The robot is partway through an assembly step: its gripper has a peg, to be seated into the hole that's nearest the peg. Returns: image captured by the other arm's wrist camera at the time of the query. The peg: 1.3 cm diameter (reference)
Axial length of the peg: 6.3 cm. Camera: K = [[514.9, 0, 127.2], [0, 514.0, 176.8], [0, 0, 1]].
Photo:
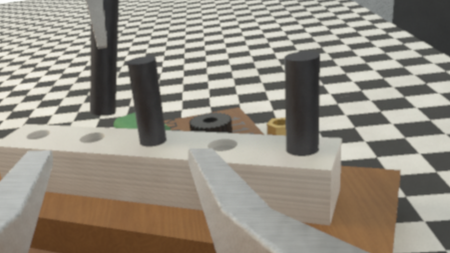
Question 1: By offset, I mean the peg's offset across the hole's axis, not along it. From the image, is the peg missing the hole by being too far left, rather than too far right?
No
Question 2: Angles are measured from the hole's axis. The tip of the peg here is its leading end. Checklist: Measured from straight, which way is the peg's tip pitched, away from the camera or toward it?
The tip is pitched 2° toward the camera.
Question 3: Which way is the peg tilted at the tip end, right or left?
Left
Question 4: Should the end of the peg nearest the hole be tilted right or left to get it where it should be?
right
